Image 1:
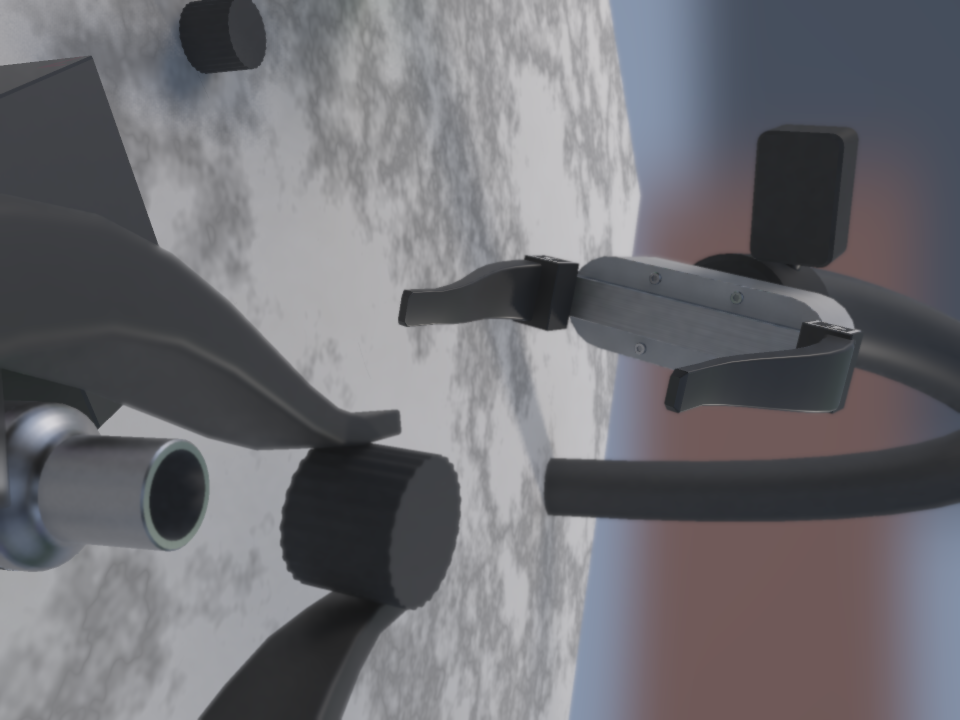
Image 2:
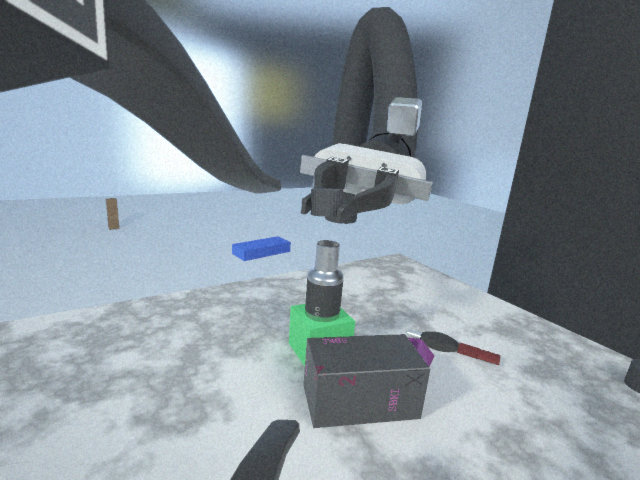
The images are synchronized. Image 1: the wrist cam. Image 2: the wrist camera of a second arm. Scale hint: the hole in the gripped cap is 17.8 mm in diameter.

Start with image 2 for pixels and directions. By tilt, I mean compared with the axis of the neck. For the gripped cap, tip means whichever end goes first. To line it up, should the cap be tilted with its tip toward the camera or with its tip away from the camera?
Tilt it 7° with its tip away from the camera.
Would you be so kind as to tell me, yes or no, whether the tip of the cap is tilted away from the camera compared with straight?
No
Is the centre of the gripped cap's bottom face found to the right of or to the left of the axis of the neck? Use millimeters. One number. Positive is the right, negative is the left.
-3.1
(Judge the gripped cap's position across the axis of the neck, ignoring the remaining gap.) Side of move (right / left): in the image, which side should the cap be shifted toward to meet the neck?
Right
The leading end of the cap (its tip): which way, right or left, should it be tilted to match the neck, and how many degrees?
Left, 4°
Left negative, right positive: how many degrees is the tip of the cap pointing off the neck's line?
4°
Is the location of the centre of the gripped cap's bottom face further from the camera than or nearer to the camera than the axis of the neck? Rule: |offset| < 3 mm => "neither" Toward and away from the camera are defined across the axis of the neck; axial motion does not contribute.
Nearer
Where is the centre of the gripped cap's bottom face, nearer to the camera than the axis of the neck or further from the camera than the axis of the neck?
Nearer
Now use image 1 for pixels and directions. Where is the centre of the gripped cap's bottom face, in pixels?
(323, 510)
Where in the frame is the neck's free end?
(178, 494)
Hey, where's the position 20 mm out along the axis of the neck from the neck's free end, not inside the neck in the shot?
(292, 502)
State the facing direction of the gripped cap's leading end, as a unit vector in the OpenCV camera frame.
[-0.91, -0.11, 0.40]
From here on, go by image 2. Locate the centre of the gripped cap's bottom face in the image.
(326, 214)
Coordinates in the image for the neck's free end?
(328, 243)
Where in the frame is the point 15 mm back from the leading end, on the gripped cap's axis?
(326, 193)
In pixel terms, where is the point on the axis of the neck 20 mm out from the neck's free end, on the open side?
(330, 217)
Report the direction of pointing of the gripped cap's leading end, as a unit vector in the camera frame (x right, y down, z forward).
[-0.01, 0.98, 0.19]
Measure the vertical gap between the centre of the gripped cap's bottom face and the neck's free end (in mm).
22.8 mm
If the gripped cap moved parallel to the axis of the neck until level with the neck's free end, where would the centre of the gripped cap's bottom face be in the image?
(323, 244)
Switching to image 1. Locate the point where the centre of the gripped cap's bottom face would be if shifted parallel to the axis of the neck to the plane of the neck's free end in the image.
(196, 501)
